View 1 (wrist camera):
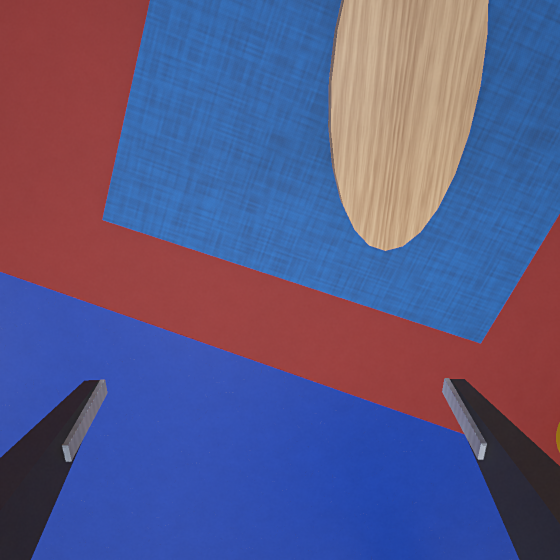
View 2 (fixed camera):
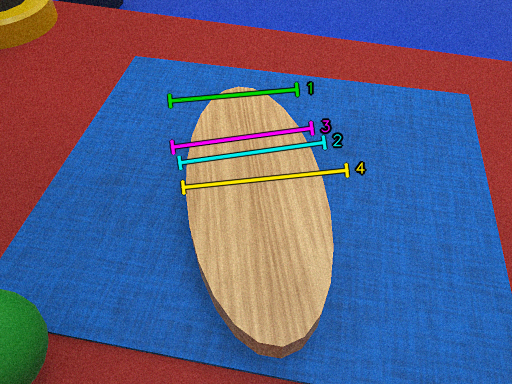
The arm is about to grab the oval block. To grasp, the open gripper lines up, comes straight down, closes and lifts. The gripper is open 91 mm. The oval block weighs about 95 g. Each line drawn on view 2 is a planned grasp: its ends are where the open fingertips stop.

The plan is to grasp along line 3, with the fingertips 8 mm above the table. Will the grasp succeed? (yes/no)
yes
